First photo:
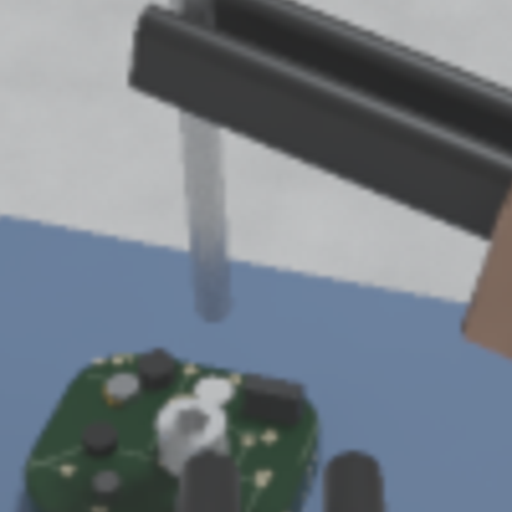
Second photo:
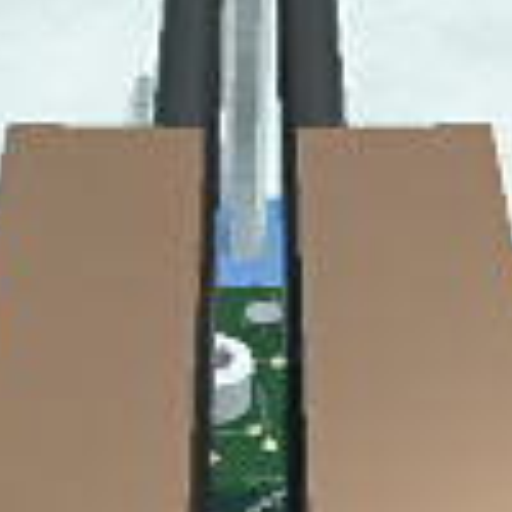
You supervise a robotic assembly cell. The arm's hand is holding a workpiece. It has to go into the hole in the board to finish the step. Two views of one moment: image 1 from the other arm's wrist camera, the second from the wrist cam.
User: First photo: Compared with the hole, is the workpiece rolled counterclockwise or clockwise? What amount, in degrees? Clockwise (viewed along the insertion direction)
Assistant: Unclear from this view: somewhere between 26° clockwise and 8° counterclockwise. A closer look or another angle would help.
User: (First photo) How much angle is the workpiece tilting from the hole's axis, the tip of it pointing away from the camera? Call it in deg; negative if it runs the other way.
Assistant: 0
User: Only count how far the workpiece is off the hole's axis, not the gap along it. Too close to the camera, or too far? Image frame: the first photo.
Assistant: Too far.
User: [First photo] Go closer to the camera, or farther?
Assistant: Closer.
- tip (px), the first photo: (213, 312)
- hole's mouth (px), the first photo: (191, 420)
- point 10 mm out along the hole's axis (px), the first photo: (186, 377)
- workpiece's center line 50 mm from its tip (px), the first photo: (194, 40)
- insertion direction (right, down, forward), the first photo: [0.04, 0.81, 0.59]
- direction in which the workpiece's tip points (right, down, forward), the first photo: [0.04, 0.81, 0.59]
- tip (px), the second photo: (242, 252)
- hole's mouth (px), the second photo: (212, 357)
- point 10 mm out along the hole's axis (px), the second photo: (213, 304)
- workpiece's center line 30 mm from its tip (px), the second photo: (246, 55)
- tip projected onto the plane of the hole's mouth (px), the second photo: (239, 375)
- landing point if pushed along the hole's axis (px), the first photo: (221, 412)
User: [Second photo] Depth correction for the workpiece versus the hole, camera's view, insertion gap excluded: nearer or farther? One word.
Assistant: farther
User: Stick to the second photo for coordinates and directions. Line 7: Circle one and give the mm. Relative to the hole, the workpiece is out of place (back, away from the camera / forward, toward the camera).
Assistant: Forward, toward the camera, 4 mm
